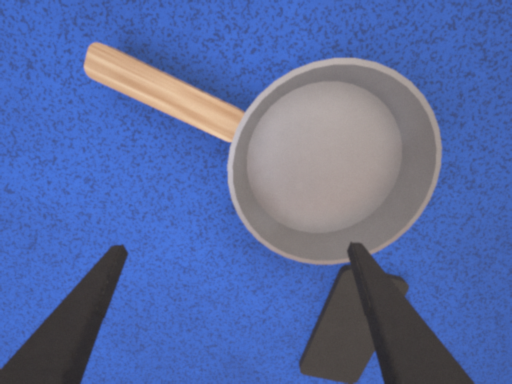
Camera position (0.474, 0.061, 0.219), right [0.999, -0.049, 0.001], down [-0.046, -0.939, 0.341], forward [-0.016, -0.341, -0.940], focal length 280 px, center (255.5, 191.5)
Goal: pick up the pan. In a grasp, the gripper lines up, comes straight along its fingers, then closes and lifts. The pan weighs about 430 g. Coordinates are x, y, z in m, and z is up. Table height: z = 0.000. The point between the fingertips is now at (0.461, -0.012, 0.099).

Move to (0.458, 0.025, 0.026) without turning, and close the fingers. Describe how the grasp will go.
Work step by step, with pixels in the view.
Open fingertips: (157, 147) and (315, 146)
Their height above the table: 0.026 m
Way in: clear.
The fingers overlap it by 0.010 m from their tips.
Width at the pads: 0.008 m
Once gripped, the pads press on it about 20° from head-on.
Weight: about 430 g
Center of mass: (316, 161)
That's more twist than the pads can resist.
Answer: It swings in the fingers, since they grip too far from its center of mass.

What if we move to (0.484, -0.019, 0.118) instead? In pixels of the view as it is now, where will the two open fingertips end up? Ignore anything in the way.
(162, 283) and (414, 281)

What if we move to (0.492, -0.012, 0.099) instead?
(188, 245) and (411, 243)

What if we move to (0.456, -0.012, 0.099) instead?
(115, 249) and (338, 246)

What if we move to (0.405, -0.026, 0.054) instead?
(76, 235) and (241, 233)
